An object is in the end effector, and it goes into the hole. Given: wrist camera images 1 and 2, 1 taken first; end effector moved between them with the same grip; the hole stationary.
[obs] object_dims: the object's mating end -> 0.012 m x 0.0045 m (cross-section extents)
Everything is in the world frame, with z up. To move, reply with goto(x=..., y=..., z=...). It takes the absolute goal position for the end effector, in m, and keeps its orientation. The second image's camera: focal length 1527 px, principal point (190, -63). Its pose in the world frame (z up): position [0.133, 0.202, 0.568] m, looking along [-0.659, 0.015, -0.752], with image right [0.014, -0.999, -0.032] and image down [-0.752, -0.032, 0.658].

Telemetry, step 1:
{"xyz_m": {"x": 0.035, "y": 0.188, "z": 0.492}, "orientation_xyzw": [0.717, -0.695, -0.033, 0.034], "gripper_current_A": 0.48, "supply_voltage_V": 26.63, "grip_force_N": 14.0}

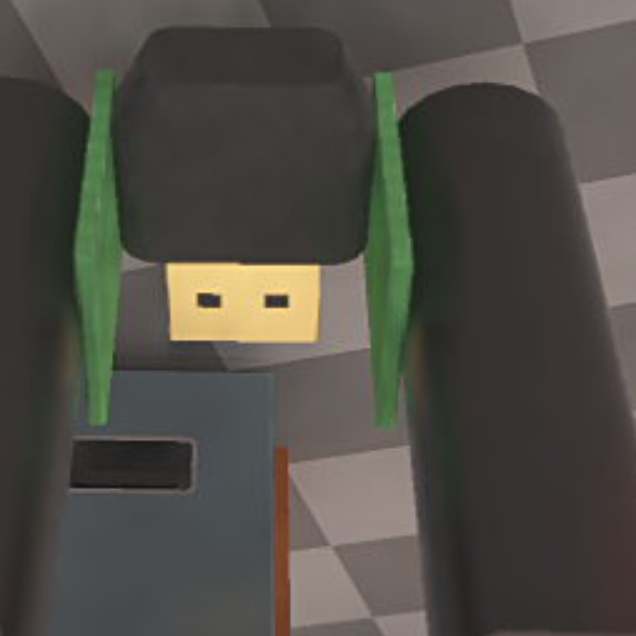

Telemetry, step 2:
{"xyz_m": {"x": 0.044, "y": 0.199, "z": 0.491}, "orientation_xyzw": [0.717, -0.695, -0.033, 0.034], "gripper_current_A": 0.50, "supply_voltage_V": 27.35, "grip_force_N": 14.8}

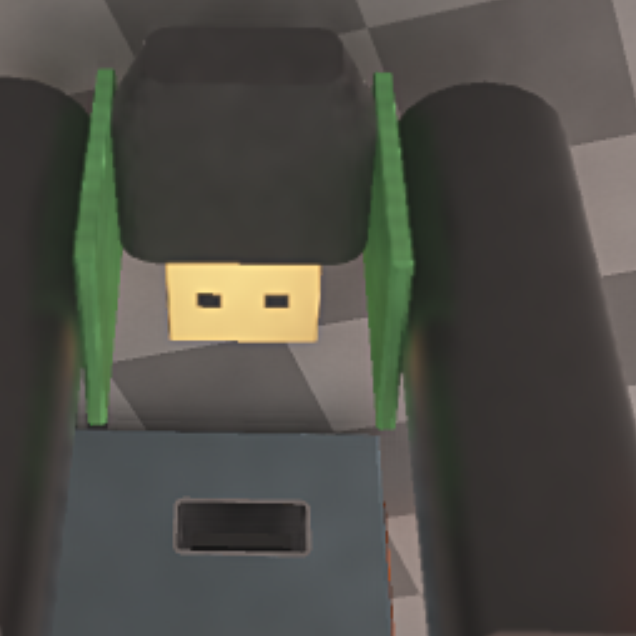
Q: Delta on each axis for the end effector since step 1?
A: {"x": 0.009, "y": 0.011, "z": -0.001}
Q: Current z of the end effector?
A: 0.491 m
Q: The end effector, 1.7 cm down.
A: goto(x=0.044, y=0.199, z=0.474)
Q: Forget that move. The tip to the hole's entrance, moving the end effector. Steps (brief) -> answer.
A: Now at {"x": 0.044, "y": 0.199, "z": 0.491}
Move by {"x": -0.034, "y": -0.001, "z": 0.000}
x: 0.044 - 0.034 = 0.010
y: 0.199 - 0.001 = 0.198
z: 0.491 + 0.000 = 0.491
Final answer: goto(x=0.010, y=0.198, z=0.491)
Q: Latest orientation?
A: [0.717, -0.695, -0.033, 0.034]
